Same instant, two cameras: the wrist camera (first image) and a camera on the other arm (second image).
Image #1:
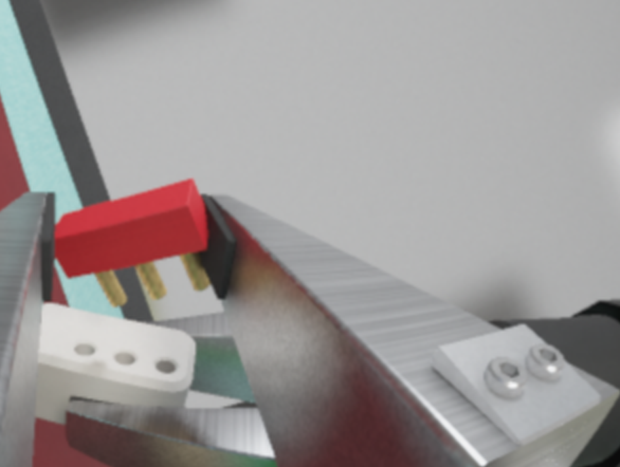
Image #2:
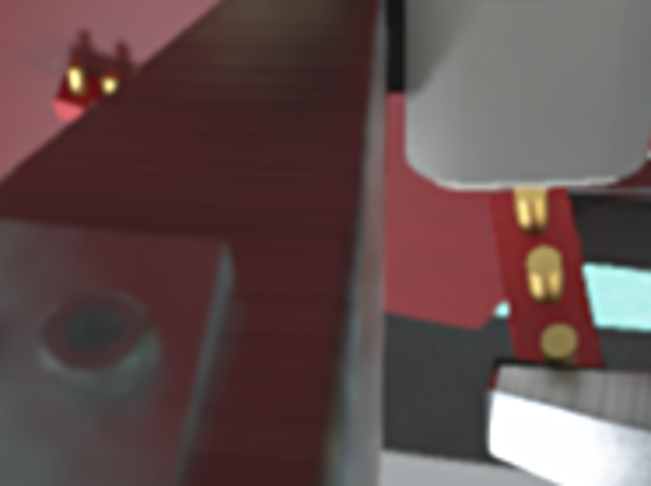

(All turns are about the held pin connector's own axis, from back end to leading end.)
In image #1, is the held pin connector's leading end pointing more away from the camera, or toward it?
Away

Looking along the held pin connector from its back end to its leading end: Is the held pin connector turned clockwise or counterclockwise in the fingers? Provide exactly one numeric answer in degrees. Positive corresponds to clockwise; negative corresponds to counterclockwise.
19
